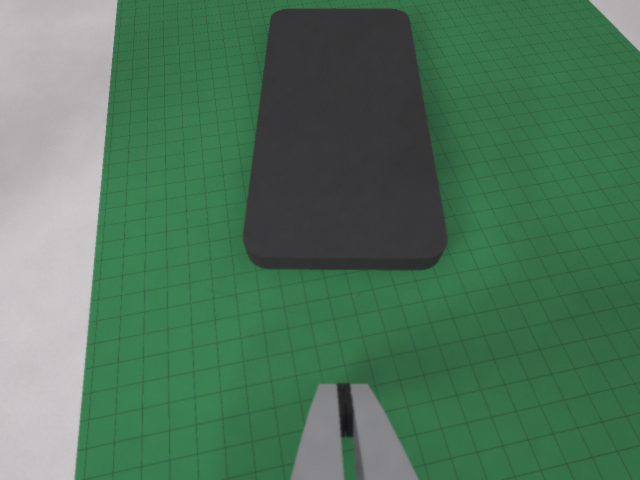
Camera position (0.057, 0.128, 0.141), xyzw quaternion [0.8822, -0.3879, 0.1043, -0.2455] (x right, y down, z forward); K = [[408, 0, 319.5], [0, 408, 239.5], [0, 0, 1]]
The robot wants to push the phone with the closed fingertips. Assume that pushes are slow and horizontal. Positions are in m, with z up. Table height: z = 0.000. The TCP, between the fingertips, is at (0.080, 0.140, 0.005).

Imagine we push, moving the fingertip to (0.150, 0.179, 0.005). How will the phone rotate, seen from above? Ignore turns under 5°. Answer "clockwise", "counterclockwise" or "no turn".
counterclockwise

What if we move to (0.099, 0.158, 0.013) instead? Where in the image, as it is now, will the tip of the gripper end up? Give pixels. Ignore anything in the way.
(338, 306)

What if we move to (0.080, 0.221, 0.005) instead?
(185, 244)
